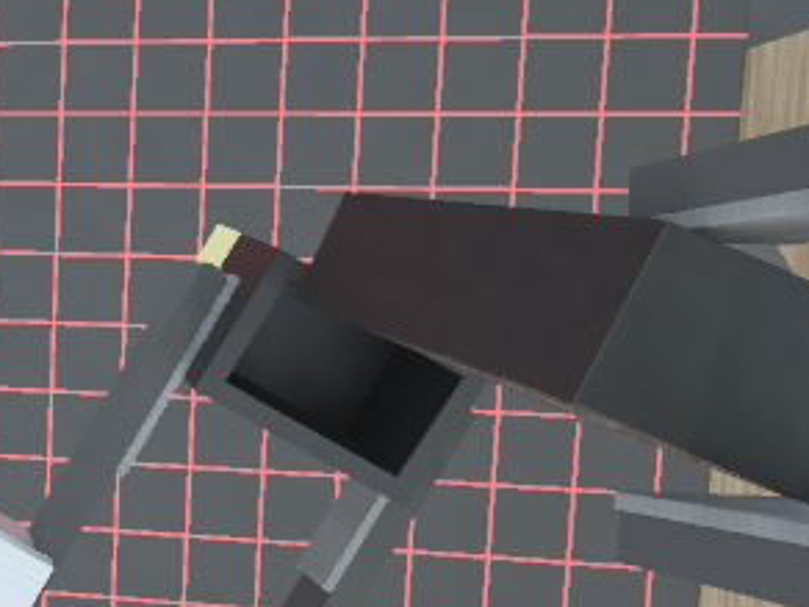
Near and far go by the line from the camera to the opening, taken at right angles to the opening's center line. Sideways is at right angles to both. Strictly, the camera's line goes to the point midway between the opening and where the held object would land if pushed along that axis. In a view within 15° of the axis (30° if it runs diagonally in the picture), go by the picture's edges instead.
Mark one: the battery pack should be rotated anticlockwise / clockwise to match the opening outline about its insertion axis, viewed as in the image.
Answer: clockwise
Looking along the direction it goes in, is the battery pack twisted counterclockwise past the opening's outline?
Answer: Yes.
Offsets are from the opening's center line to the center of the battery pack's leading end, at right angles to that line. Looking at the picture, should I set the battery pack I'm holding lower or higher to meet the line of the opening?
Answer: lower
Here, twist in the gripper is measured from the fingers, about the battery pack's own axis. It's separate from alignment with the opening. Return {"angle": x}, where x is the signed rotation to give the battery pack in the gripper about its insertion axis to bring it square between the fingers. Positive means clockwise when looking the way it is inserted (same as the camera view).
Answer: {"angle": -21}
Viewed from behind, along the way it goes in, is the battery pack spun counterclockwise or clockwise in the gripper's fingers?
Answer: clockwise
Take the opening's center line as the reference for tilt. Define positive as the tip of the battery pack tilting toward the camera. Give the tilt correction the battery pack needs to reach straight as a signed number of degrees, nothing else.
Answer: -3
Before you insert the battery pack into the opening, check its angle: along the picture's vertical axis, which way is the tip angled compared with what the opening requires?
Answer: Down
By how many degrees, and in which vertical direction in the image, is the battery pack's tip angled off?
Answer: 2° down
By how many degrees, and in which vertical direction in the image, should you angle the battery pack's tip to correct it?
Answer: 2° up
